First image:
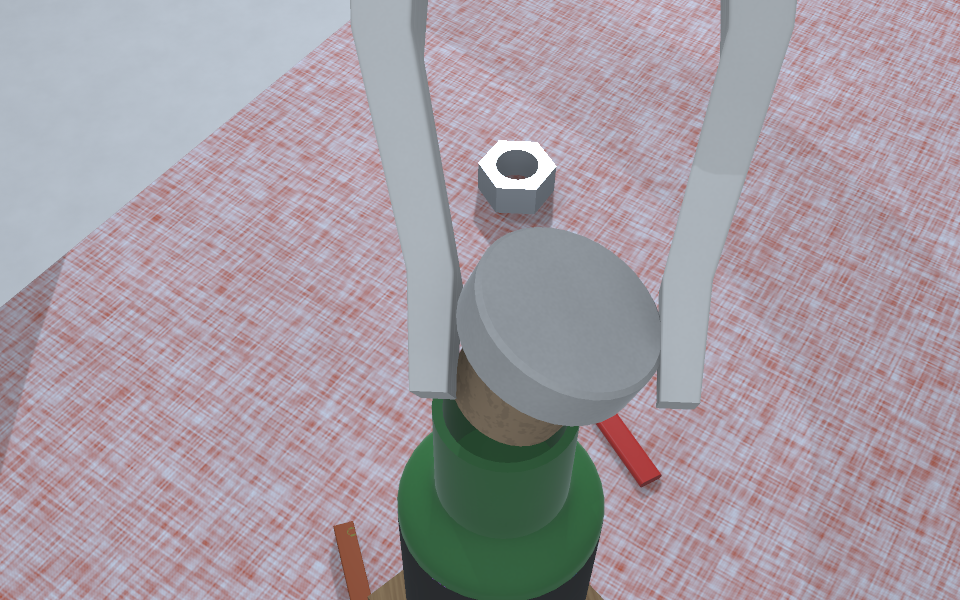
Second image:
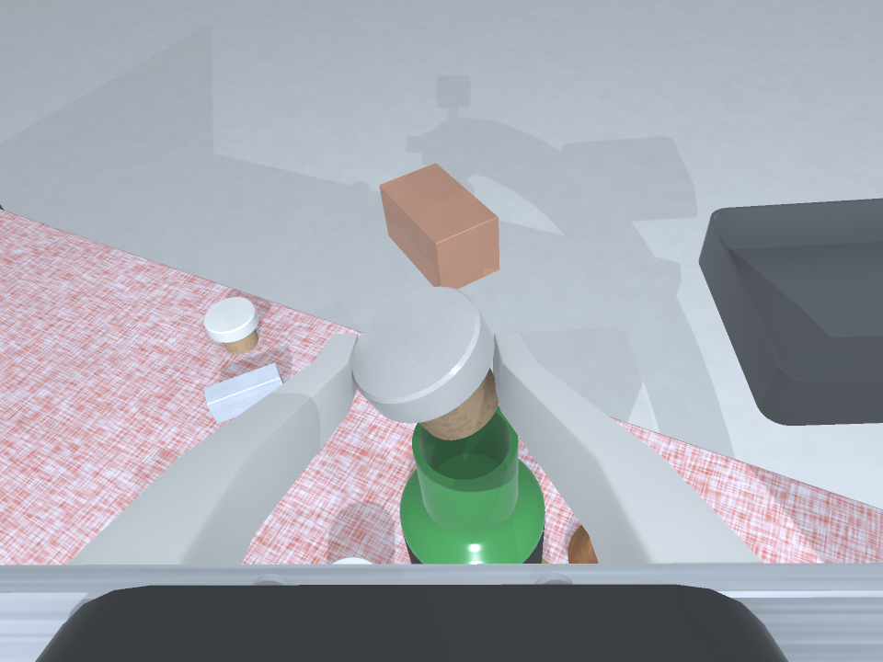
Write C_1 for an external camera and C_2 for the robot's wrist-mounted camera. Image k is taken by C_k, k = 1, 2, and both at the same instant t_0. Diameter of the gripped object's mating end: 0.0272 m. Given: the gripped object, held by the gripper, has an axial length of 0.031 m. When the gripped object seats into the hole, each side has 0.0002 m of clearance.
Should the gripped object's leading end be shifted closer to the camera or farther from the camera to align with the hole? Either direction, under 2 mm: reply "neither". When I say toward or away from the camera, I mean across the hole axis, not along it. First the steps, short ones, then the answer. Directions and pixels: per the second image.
The second image: lower end at [459, 402], hole at [464, 439]
The first image: lower end at [509, 390], hole at [506, 406]
Let g be the gap along the axis, d the offset away from the second image's camera, and s the offset to the right in the second image
s ≈ -0.3 mm
In the second image it looks 10.8 mm out along the axis: 0.56 g + 0.83 d = 10.8
In the first image it looks 3.2 mm out along the axis: 0.54 g - 0.84 d - 0.02 s = 3.2
Solving: g = 12.8 mm, d = 4.4 mm
Answer: Closer
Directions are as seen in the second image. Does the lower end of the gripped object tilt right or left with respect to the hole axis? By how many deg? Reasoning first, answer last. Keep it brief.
Lower end at [459, 402]
30 mm back along its center line: [412, 341]
If it were straight, that would be at [452, 332]
The difference has a component of 40.5 px left
At about 3.85 px/mm, that's 40.5 / 3.85 = 10.5 mm
Its upper end leans asin(10.5 / 30) = 20° that way, so its lower end points right
Answer: 20 deg right
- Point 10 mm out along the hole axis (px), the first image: [508, 380]
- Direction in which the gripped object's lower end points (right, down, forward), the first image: [-0.36, 0.56, 0.74]
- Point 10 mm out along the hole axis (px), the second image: [462, 419]
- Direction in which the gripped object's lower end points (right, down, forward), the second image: [0.44, 0.61, 0.67]
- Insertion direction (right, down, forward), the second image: [0.09, 0.69, 0.72]
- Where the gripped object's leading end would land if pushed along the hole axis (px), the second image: [462, 427]
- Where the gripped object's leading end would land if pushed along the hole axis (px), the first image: [507, 424]
